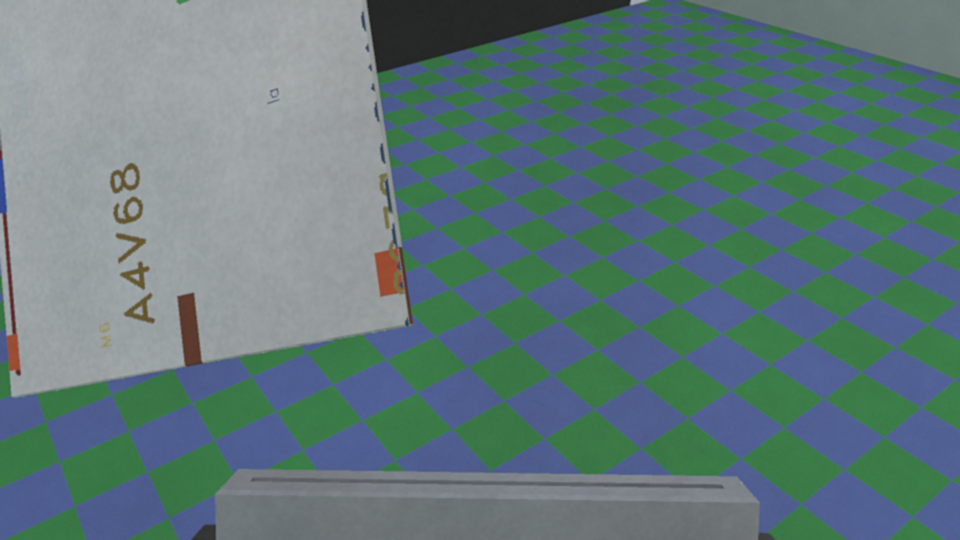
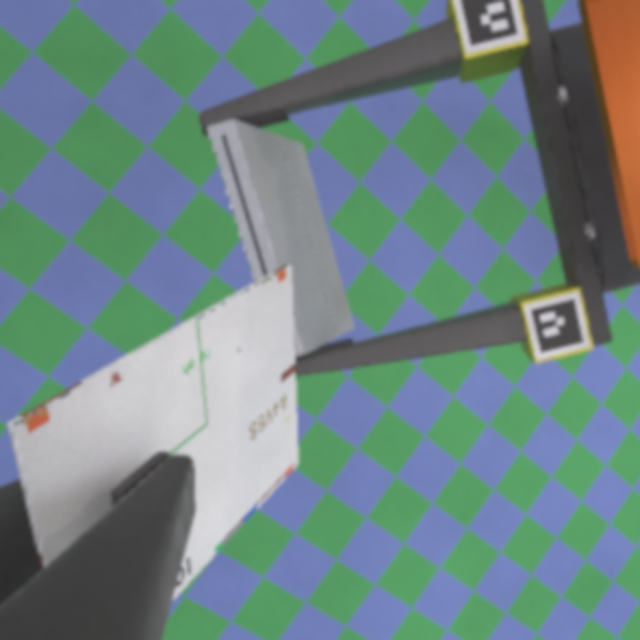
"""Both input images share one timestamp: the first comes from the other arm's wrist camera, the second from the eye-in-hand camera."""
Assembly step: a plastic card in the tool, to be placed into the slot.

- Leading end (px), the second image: [293, 369]
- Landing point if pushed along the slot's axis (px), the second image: [310, 360]
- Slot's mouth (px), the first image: [486, 482]
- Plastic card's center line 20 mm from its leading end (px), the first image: [170, 186]
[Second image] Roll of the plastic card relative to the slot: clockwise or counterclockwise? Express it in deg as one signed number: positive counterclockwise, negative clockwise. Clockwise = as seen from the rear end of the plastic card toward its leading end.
-21
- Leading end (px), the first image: [189, 366]
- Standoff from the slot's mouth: 14 mm
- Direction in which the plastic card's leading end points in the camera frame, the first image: [0.15, 0.98, -0.12]
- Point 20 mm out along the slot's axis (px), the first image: [488, 311]
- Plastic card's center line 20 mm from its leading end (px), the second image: [254, 402]
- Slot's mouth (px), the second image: [256, 244]
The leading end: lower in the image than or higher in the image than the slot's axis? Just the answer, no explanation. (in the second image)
Lower
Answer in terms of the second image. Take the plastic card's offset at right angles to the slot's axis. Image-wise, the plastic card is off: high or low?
Low
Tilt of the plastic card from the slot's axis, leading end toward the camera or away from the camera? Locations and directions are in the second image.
Toward
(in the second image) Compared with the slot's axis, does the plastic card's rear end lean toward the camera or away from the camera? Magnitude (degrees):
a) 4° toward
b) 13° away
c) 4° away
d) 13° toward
b
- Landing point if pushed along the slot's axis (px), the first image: [193, 495]
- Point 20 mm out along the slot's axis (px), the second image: [226, 246]
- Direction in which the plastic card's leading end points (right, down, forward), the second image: [0.23, -0.45, 0.86]
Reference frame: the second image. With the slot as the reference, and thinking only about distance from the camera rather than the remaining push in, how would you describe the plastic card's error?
Closer to the camera than the target
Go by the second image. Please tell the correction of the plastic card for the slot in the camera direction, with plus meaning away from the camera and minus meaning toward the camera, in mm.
+4 mm
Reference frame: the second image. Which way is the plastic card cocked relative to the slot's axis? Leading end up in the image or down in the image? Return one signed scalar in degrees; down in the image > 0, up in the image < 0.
-9
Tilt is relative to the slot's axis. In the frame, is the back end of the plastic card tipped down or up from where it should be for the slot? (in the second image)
down
